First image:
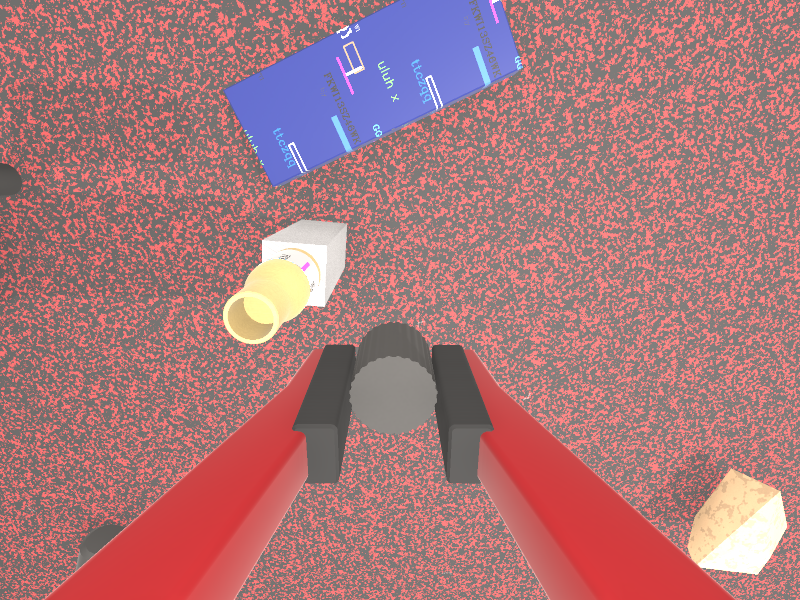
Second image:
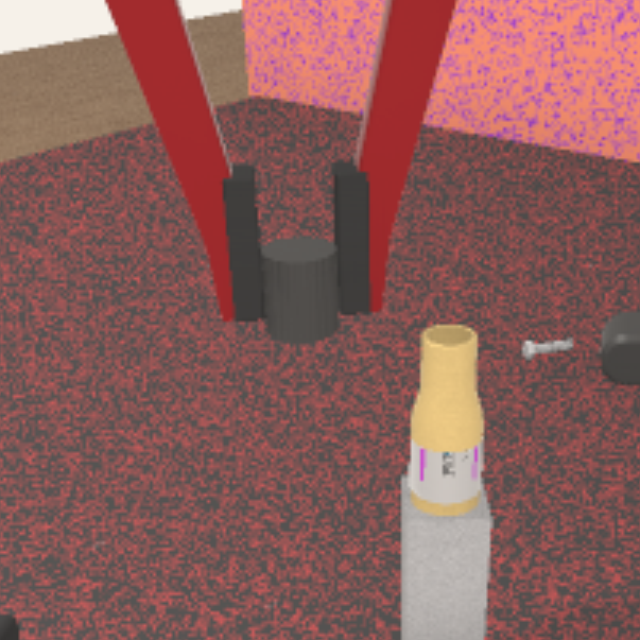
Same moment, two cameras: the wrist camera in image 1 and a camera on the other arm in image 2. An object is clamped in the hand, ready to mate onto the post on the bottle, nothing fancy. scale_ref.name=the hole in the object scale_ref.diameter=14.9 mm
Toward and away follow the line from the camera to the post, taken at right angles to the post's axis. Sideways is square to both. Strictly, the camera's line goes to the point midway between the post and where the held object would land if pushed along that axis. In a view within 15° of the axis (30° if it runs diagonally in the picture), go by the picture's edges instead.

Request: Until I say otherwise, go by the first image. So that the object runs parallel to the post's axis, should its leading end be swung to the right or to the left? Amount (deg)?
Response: 0 degrees
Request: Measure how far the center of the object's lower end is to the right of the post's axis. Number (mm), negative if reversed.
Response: 37.4
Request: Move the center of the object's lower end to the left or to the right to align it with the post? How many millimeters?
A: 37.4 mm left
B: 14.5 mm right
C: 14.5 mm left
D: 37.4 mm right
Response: A
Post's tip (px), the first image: [250, 318]
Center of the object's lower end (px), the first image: [393, 355]
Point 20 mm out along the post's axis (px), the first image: [219, 350]
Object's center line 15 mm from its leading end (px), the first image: [393, 383]
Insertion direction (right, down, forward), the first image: [-0.01, -0.29, 0.96]
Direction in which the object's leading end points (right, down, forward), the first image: [-0.01, -0.29, 0.96]
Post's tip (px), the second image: [449, 335]
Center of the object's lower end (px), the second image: [302, 328]
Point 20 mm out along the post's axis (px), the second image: [451, 258]
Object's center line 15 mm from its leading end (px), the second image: [299, 272]
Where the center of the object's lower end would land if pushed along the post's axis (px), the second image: [302, 328]
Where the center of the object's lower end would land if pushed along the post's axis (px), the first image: [393, 355]
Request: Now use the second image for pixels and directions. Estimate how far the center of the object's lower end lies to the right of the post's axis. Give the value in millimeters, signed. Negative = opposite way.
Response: -37.4
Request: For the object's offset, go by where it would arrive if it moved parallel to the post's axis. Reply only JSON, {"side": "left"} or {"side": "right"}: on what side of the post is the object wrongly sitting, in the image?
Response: {"side": "left"}
